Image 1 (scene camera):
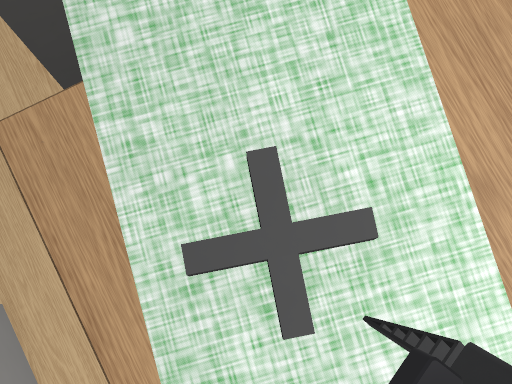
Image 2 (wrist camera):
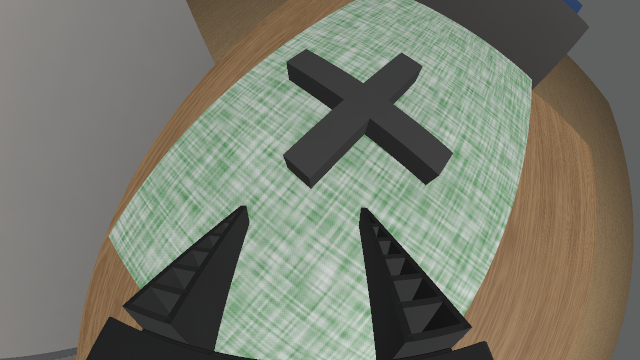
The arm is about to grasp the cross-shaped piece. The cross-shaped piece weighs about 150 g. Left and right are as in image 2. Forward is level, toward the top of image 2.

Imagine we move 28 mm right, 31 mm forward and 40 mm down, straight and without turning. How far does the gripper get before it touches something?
About 40 mm

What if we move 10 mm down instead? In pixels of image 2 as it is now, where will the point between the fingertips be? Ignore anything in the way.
(304, 218)

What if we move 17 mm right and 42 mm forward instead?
(331, 149)

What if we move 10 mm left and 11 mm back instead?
(285, 234)

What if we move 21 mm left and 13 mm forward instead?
(268, 193)
